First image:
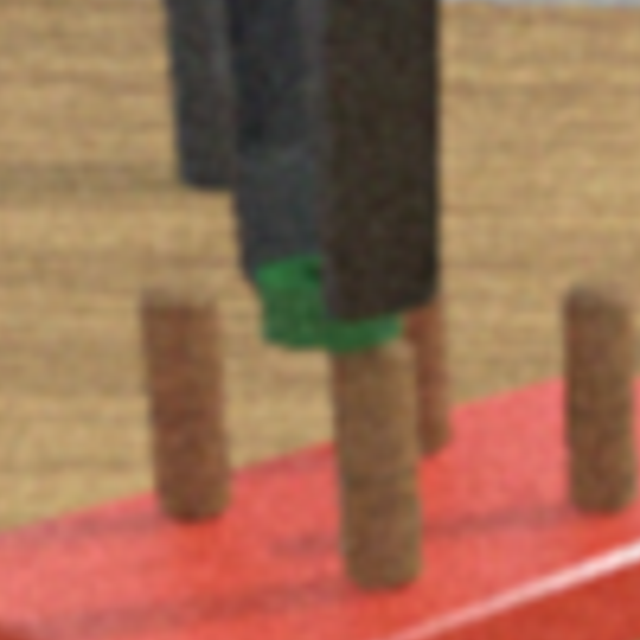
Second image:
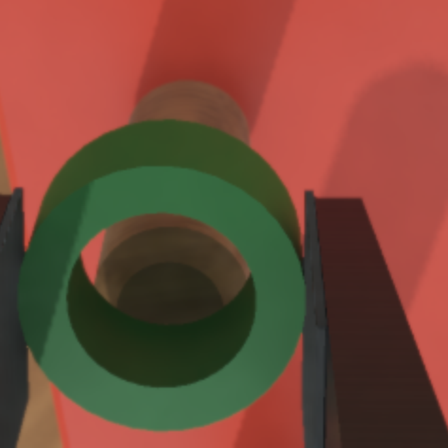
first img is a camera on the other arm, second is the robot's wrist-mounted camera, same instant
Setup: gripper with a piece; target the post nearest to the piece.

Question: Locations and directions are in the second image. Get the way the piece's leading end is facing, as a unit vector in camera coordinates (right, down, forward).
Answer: [0.02, -0.23, 0.97]
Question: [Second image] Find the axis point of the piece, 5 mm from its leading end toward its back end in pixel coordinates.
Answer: (164, 273)
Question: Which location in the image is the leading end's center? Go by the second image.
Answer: (167, 244)
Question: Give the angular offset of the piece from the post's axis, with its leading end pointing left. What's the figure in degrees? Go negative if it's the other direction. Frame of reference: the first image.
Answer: 0
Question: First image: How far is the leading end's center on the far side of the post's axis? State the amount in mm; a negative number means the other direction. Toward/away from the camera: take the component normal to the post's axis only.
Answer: -3.0
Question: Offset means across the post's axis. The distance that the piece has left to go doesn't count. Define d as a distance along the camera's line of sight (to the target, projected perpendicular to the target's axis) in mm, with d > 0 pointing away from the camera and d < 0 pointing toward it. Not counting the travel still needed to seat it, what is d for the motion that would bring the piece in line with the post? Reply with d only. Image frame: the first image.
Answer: 3.0
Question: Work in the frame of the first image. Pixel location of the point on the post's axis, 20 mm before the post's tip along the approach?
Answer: (361, 204)
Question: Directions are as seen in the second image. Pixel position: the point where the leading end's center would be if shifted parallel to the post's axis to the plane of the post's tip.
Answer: (168, 237)
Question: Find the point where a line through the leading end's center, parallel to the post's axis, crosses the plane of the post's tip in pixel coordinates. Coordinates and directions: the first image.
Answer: (332, 344)
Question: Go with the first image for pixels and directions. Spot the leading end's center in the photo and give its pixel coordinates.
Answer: (331, 335)
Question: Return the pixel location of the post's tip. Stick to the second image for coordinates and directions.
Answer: (170, 312)
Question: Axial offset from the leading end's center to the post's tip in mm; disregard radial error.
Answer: 1.3 mm
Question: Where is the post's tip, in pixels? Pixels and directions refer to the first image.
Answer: (369, 337)
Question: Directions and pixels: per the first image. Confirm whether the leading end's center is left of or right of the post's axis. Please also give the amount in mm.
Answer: left, 5.3 mm
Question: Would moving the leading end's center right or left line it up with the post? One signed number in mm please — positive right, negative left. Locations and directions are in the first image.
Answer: 5.3
